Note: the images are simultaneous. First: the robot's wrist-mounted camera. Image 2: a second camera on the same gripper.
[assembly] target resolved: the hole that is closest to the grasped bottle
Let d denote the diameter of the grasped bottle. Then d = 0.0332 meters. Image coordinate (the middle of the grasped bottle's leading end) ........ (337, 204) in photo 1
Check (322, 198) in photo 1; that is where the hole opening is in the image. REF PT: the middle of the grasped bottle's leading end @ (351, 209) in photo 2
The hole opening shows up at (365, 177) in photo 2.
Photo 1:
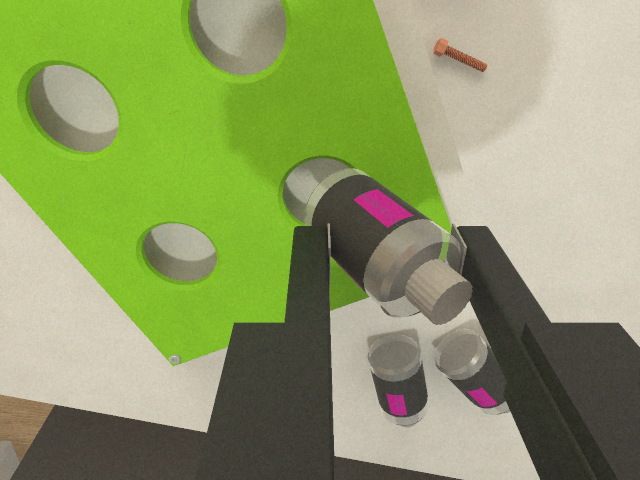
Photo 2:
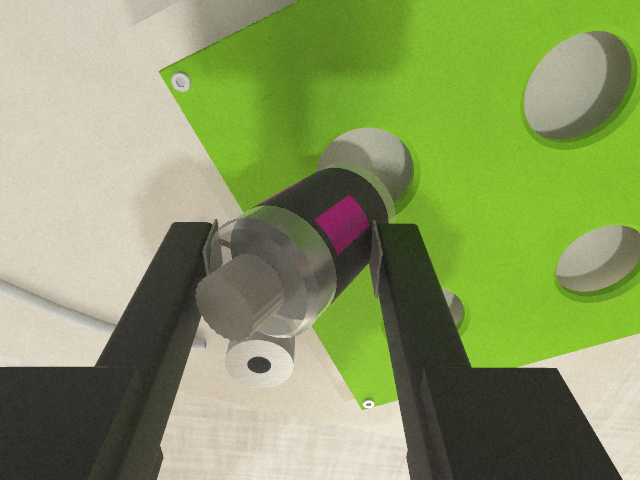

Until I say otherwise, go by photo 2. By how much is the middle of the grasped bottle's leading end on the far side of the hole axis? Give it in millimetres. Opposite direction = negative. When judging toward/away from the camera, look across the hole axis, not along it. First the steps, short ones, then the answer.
Photo 2: leading end at (351, 209), hole at (365, 177)
Photo 1: leading end at (337, 204), hole at (322, 198)
Let g be the gap along the axis, d the offset away from photo 2's camera, and s the offset to the right in photo 2
s ≈ -6.8 mm
In photo 2 it looks 9.3 mm out along the axis: 0.42 g + 0.91 d + 0.05 s = 9.3
In photo 1 it looks 2.7 mm out along the axis: 0.44 g - 0.88 d + 0.16 s = 2.7
Solving: g = 15.5 mm, d = 3.4 mm
Final answer: 3.4
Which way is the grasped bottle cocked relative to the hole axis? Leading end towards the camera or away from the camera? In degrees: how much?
11° away
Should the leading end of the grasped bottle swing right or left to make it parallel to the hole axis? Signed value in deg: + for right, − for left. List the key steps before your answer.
Leading end at (351, 209)
50 mm back along its center line: (264, 277)
If it were straight, that would be at (363, 306)
The difference has a component of 93.3 px left
At about 4.04 px/mm, that's 93.3 / 4.04 = 23.1 mm
Its back end leans asin(23.1 / 50) = 28° that way, so its leading end points right
Final answer: -28
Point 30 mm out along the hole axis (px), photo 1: (323, 232)
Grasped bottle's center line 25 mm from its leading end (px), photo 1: (373, 235)
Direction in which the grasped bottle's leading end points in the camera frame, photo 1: [-0.50, -0.51, 0.70]
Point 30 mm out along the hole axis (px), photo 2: (374, 218)
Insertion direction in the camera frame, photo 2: [0.00, -0.53, 0.85]
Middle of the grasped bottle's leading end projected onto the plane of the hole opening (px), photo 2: (348, 189)
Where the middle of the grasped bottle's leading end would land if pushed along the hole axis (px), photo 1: (336, 188)
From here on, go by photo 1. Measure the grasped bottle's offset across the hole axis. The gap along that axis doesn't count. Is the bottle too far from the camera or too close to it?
Too close to the camera, by 4.4 mm.
